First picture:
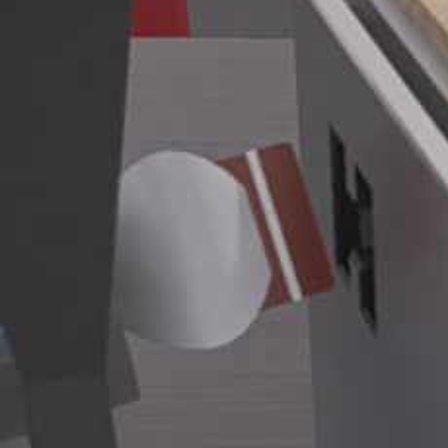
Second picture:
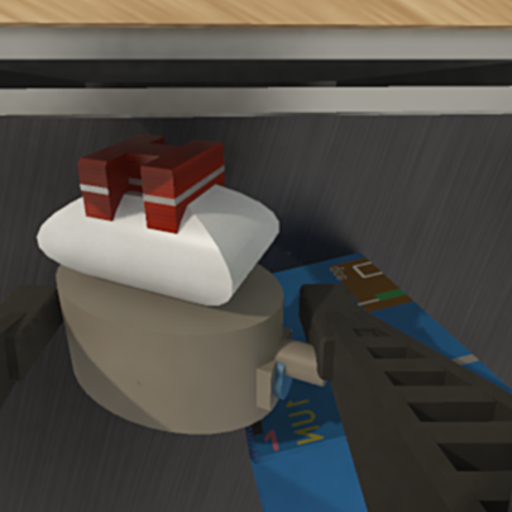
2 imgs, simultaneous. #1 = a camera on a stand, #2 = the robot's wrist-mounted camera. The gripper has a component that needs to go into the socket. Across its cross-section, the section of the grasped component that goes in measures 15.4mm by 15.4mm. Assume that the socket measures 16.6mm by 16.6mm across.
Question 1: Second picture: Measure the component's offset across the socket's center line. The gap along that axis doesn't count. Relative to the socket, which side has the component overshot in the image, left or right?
Right
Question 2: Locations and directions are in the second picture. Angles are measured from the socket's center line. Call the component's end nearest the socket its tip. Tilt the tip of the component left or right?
Right
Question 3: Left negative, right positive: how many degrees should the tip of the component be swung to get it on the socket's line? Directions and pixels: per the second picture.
2°
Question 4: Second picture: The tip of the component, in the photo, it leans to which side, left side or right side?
left
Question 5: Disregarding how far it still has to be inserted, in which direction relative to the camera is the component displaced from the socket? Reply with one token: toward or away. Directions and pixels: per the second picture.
toward
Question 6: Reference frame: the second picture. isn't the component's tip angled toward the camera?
yes
